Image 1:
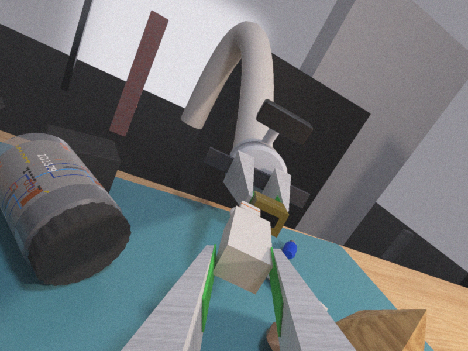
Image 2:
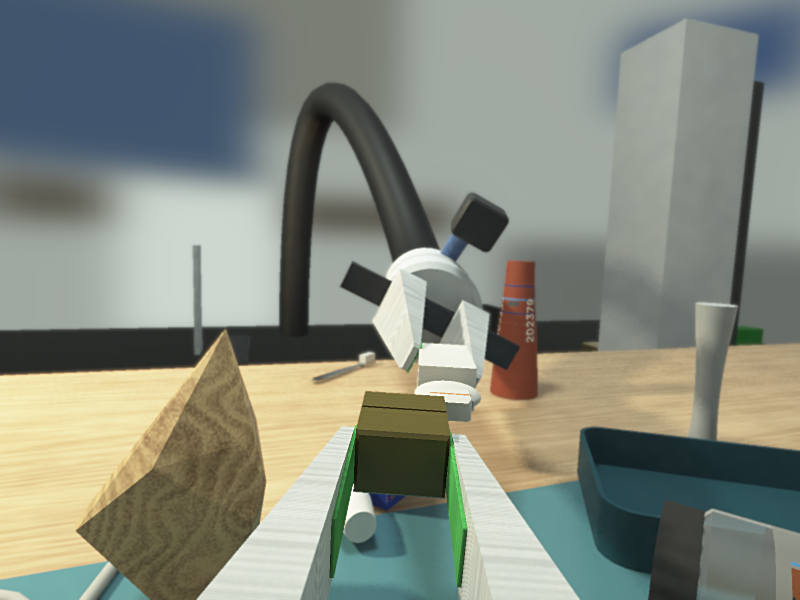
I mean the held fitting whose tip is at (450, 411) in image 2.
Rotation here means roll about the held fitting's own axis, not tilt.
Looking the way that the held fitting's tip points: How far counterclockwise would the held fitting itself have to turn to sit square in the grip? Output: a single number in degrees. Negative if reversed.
24
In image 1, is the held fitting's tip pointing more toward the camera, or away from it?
Away
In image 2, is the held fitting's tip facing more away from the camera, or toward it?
Toward
